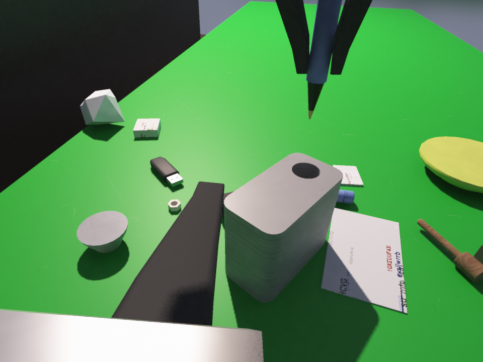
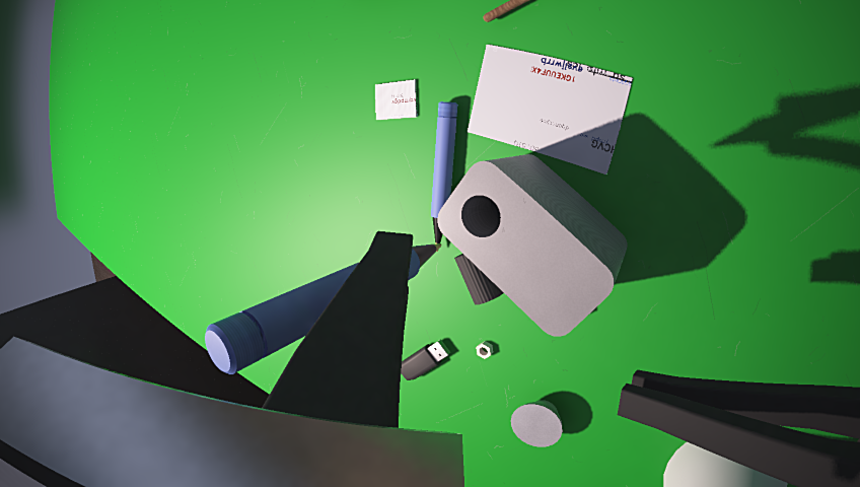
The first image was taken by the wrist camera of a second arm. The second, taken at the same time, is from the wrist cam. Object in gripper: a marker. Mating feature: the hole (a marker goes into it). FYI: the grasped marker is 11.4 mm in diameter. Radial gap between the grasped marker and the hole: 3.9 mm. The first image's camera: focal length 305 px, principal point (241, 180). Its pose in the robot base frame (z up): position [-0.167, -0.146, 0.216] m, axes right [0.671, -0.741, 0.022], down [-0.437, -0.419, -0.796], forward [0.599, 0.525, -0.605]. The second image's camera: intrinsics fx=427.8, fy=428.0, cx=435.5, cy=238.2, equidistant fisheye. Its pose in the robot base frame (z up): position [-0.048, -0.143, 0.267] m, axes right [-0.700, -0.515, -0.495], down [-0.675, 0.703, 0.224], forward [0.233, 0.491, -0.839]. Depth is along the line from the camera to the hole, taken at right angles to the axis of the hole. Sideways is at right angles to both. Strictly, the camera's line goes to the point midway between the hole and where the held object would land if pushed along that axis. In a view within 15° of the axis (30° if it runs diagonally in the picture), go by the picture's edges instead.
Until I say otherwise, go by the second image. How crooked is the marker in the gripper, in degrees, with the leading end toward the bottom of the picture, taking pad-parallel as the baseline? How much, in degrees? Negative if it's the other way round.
5
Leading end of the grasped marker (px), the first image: (309, 118)
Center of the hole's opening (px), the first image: (305, 170)
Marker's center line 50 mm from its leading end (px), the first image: (325, 27)
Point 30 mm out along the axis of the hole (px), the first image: (313, 130)
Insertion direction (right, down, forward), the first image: [-0.02, 0.80, 0.60]
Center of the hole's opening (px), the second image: (480, 216)
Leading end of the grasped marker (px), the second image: (440, 244)
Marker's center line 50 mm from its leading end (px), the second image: (350, 287)
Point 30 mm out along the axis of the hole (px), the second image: (448, 230)
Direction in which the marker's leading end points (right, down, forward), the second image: [0.50, -0.22, 0.84]
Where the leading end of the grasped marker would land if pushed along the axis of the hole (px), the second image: (482, 224)
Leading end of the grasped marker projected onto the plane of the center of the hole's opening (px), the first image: (300, 170)
